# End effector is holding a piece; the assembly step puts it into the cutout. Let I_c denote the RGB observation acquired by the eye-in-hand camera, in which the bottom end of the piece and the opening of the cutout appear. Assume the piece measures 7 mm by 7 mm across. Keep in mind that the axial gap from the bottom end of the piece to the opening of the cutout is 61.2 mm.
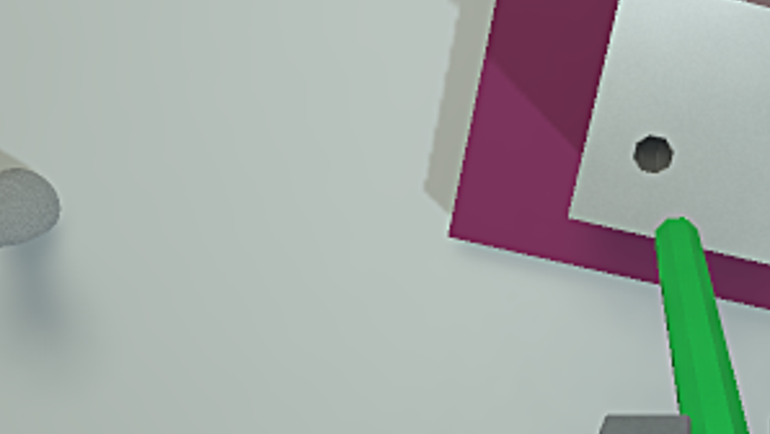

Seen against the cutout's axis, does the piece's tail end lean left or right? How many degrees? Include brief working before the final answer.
Tip at (676, 237)
50 mm back along its center line: (705, 387)
If it were straight, that would be at (680, 377)
The difference has a component of 26.1 px right
At about 8.23 px/mm, that's 26.1 / 8.23 = 3.2 mm
Its tail end leans asin(3.2 / 50) = 4° that way, so its tip points left
Answer: Right, 4 degrees

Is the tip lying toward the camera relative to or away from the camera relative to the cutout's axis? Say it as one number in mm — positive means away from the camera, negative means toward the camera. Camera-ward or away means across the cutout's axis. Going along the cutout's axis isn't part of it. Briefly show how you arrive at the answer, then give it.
Tip at (676, 237), cutout at (653, 154)
Gap along the axis ≈ 61.2 mm
Pushed straight in, it lands at (673, 142)
Its miss has a component of 12.7 px toward the camera
Scale that way ≈ 4.45 px/mm
Offset = 12.7 / 4.45 = 2.9 mm
Answer: -2.9

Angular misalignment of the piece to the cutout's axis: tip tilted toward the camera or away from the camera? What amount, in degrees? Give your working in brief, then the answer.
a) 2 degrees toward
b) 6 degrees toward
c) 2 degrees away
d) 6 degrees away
If it were straight, the piece would be seen about 20° from end-on
It's seen about 22° from end-on
Its tail end leans 22 - 20 = 2° away from the camera, so its tip points toward the camera
Answer: a
